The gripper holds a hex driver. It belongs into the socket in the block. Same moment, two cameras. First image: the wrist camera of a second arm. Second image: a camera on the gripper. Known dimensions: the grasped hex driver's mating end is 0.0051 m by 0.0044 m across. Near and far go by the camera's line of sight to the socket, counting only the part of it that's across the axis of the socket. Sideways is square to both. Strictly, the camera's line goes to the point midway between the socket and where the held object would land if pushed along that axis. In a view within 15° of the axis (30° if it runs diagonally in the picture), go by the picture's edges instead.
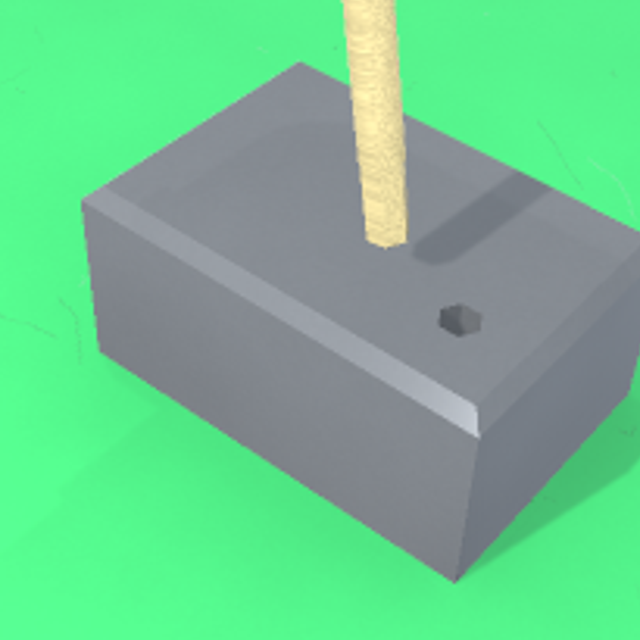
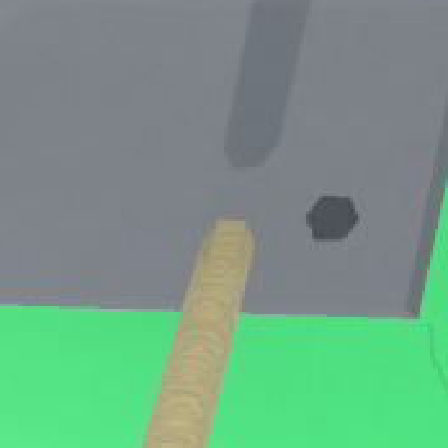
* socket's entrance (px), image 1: (460, 320)
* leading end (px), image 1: (388, 236)
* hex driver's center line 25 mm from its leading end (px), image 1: (370, 27)
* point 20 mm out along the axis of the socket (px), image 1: (480, 176)
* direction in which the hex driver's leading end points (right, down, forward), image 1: [0.06, 0.77, 0.64]
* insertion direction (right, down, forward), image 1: [-0.07, 0.70, 0.71]
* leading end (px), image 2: (229, 240)
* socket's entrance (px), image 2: (331, 218)
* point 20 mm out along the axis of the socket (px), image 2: (355, 300)
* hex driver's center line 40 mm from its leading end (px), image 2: (179, 424)
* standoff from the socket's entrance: 6.2 mm
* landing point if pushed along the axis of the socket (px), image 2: (225, 217)
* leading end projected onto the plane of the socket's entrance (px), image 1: (385, 278)

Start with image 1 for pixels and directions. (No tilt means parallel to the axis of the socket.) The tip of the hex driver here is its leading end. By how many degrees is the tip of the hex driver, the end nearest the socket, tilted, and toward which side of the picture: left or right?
8° to the right

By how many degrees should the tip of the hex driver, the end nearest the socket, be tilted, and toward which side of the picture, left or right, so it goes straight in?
8° to the left

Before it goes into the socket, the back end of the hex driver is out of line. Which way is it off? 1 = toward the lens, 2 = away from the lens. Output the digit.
2

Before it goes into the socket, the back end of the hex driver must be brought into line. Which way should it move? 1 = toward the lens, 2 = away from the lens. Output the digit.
1

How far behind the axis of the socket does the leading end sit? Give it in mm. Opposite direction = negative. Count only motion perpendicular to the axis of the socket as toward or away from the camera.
5.5

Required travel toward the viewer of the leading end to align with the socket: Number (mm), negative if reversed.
5.5
